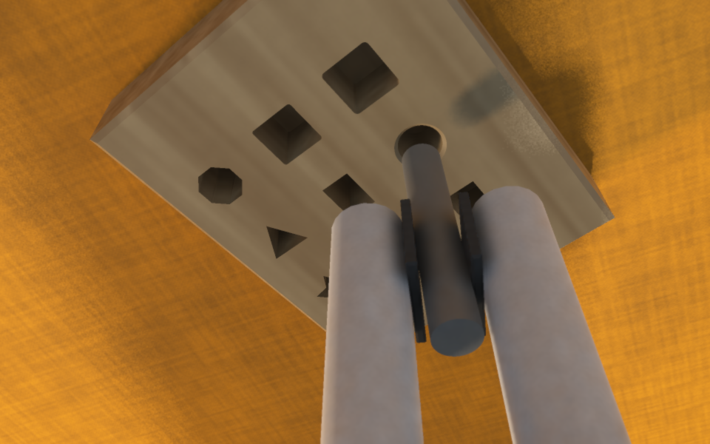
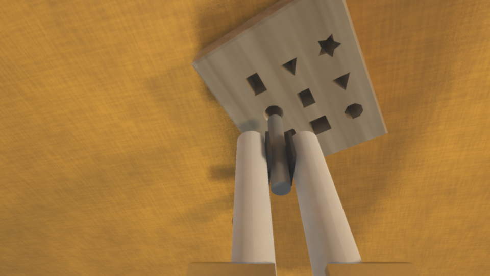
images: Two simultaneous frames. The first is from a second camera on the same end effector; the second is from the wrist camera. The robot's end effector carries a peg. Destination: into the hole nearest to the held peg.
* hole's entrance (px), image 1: (420,146)
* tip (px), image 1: (421,160)
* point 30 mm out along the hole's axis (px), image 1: (437,229)
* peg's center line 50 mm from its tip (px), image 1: (456,332)
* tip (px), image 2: (274,120)
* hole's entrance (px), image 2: (273,113)
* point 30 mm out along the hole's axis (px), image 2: (276,145)
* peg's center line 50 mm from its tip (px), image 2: (280,186)
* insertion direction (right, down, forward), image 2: [0.04, -0.60, 0.80]
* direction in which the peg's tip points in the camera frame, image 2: [0.04, -0.60, 0.80]
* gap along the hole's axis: 7 mm
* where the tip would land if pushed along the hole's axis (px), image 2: (274,114)
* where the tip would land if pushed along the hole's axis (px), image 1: (417,144)
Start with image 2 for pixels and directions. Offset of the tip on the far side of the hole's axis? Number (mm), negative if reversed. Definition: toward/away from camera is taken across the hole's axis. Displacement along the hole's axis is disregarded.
1
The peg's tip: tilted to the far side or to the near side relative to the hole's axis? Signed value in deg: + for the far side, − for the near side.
0
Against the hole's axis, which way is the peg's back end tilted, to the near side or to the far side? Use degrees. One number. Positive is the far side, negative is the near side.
0
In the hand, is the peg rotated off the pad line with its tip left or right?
right
